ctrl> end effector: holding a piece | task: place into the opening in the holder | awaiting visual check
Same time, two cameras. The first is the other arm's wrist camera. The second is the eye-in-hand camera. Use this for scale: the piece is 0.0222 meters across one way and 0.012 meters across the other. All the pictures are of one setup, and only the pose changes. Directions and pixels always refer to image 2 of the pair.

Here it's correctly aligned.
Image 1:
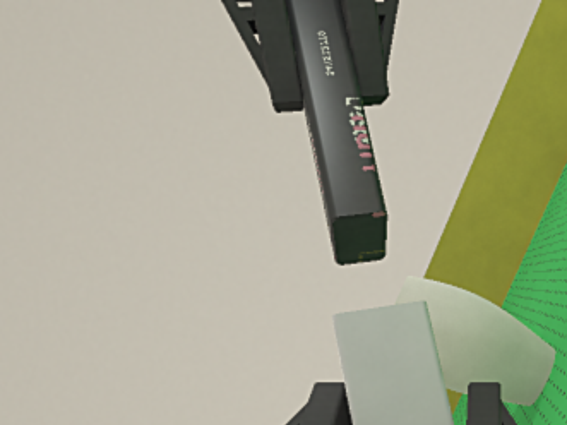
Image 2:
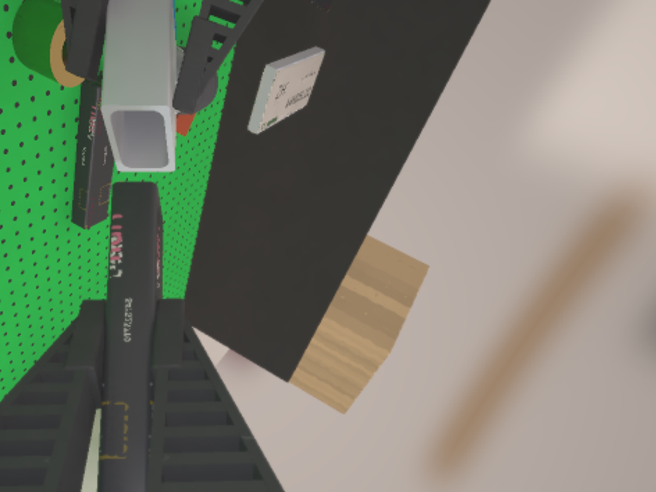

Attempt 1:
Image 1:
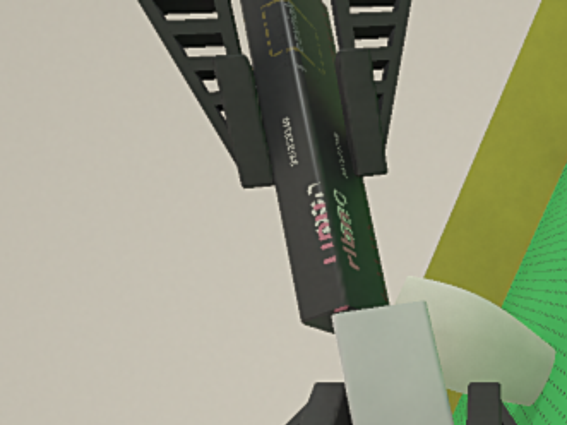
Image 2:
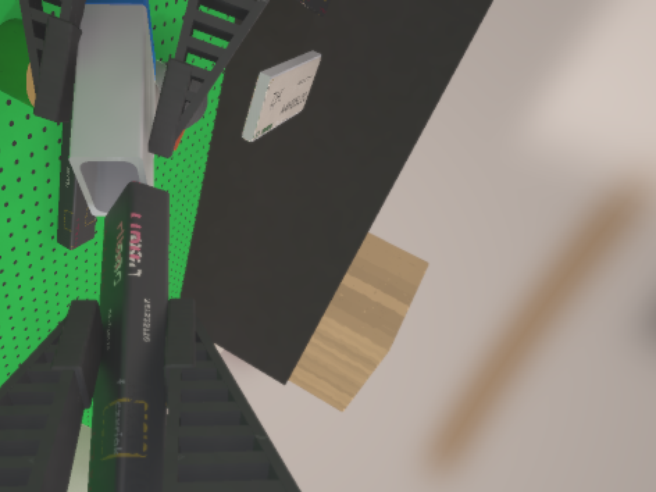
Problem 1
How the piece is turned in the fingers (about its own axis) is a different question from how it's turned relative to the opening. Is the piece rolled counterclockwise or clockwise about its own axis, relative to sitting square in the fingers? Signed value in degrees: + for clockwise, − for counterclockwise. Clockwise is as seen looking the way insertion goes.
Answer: 29
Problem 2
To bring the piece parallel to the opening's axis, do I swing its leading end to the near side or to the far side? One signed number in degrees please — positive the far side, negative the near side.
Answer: -2
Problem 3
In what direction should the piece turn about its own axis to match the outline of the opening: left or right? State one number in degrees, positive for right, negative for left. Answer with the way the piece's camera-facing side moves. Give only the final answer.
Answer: -29
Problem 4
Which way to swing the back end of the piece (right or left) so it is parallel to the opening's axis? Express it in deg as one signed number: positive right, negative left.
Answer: 0

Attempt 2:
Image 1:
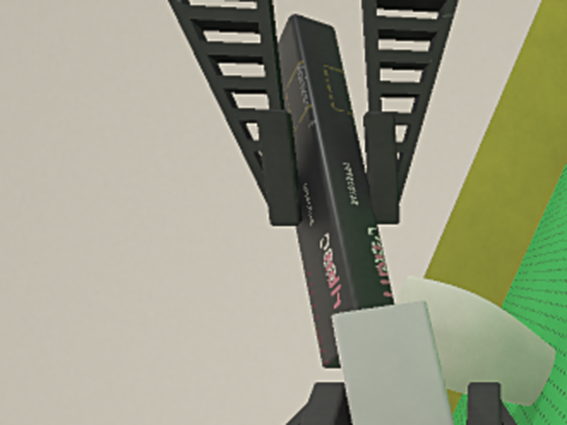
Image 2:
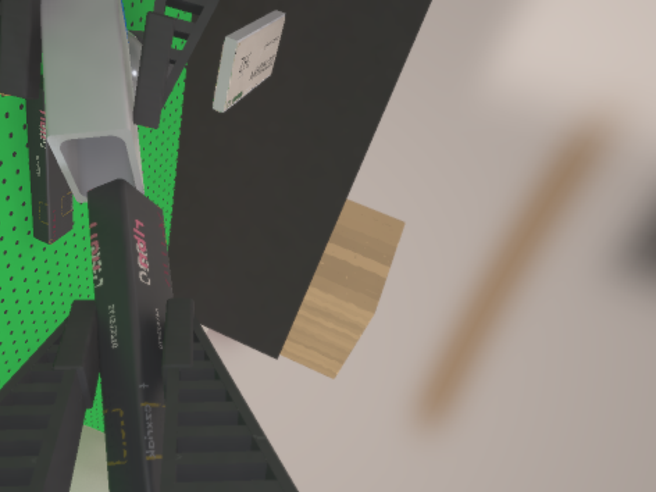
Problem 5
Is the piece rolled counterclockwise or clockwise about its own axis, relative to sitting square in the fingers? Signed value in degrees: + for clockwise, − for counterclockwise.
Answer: -26
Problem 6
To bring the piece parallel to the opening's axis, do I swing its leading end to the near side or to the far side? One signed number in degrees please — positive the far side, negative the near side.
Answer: 0
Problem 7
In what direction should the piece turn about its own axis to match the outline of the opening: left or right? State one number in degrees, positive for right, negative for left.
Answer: 26
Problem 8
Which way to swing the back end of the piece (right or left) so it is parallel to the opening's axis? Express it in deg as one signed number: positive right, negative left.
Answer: 0

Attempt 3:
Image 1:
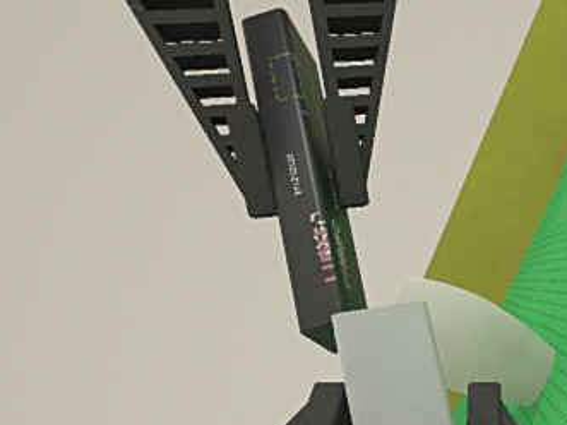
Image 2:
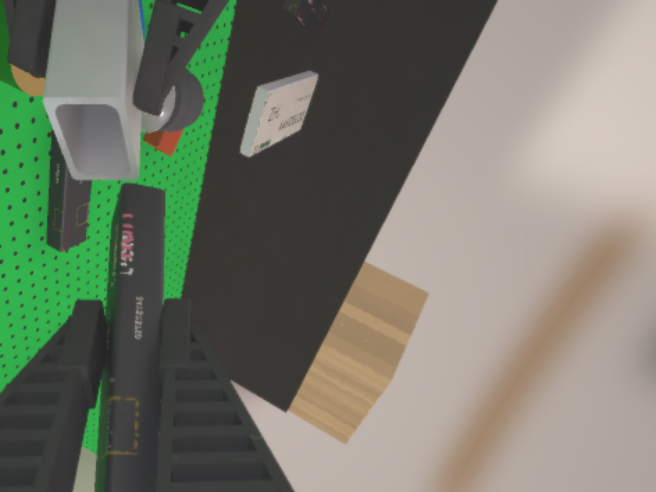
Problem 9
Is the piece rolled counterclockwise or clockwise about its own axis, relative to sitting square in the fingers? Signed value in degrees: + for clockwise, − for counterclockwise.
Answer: 18
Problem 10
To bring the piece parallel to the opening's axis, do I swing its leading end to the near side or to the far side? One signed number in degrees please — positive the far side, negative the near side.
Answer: 0
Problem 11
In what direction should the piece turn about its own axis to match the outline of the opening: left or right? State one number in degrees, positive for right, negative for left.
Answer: -18
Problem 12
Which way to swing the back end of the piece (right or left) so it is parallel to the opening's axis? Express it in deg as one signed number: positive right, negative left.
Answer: 0

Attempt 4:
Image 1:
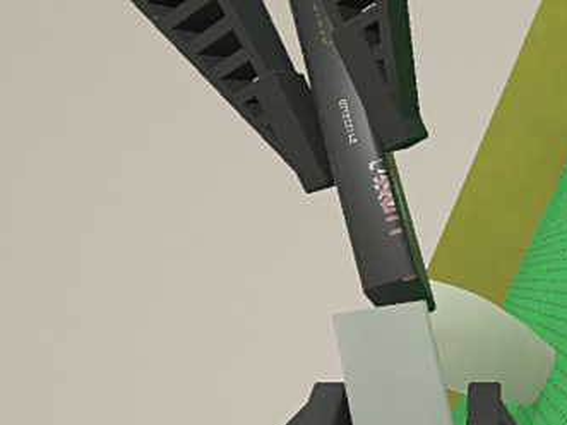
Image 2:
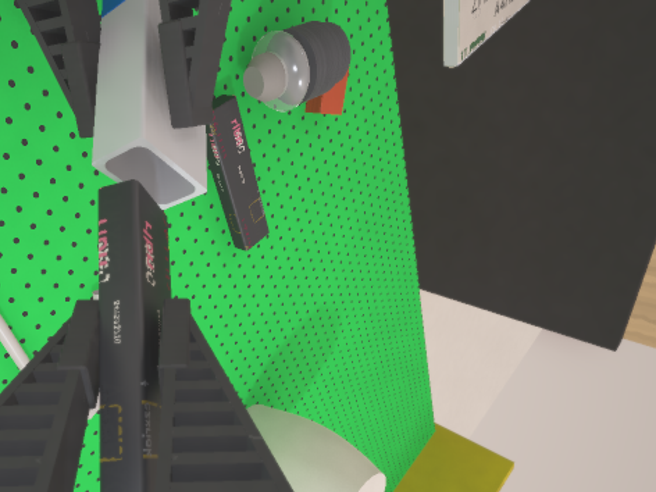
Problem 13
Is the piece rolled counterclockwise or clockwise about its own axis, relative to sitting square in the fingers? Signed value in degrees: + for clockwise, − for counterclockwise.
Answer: -18
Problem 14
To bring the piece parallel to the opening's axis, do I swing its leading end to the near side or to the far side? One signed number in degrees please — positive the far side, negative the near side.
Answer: 0
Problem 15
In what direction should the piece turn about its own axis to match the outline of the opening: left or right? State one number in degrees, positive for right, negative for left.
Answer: -17
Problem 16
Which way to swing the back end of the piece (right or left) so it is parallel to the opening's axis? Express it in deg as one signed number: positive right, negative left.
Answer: -3
